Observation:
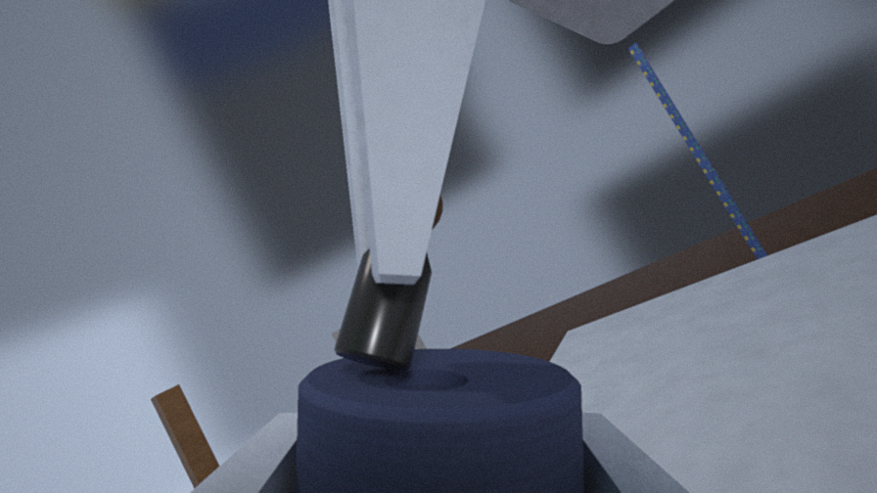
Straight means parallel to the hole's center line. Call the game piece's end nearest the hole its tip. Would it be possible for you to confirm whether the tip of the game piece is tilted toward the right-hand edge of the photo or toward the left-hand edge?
It is tilted toward the left-hand edge.

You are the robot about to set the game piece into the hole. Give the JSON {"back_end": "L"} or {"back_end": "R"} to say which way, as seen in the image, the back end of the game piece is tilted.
{"back_end": "R"}

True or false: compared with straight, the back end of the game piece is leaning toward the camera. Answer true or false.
false

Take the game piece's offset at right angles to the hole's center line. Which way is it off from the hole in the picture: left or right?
Left

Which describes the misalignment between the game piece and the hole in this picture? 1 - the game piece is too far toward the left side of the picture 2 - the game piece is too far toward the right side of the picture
1

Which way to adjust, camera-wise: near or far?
Near.

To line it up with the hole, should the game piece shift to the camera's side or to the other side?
the camera's side

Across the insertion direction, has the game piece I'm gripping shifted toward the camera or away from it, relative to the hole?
It has shifted away from the camera.
